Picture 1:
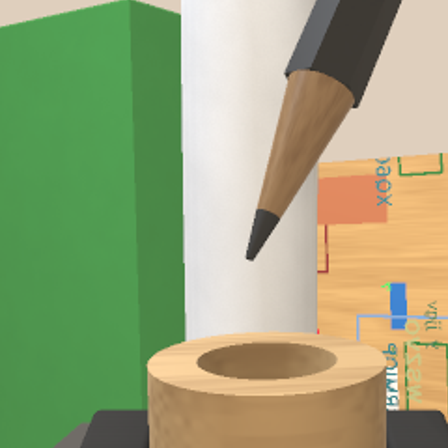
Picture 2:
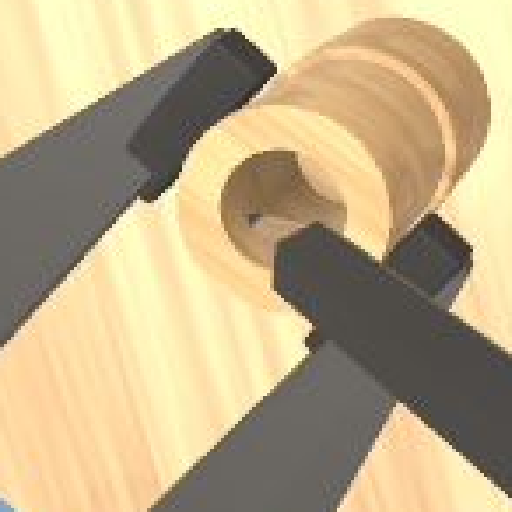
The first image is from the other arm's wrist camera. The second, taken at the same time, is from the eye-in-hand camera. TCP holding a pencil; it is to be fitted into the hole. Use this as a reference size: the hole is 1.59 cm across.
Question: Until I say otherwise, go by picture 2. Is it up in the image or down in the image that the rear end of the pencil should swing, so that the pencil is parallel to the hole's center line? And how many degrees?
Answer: 0 deg
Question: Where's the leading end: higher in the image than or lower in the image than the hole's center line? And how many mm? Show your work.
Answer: Leading end at (251, 217), hole at (283, 211)
Gap along the axis ≈ 11.3 mm
Pushed straight in, it lands at (279, 193)
Its miss has a component of 17.8 px up in the image
Scale that way ≈ 7.79 px/mm
Offset = 17.8 / 7.79 = 2.3 mm
So: Higher, 2.3 mm
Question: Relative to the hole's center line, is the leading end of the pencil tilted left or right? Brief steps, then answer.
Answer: Leading end at (251, 217)
50 mm back along its center line: (406, 338)
If it were straight, that would be at (77, 366)
The difference has a component of 300.0 px right
At about 10.94 px/mm, that's 300.0 / 10.94 = 27.4 mm
Its rear end leans asin(27.4 / 50) = 33° that way, so its leading end points left
So: Left
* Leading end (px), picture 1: (249, 259)
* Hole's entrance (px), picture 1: (266, 359)
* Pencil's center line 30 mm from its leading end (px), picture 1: (342, 41)
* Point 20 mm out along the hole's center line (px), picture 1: (263, 182)
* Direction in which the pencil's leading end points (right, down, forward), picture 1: [-0.37, 0.88, -0.29]
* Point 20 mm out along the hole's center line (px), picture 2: (231, 257)
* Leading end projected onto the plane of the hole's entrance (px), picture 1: (251, 356)
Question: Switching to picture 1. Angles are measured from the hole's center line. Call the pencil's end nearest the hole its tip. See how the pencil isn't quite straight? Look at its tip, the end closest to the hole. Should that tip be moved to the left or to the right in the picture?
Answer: Right
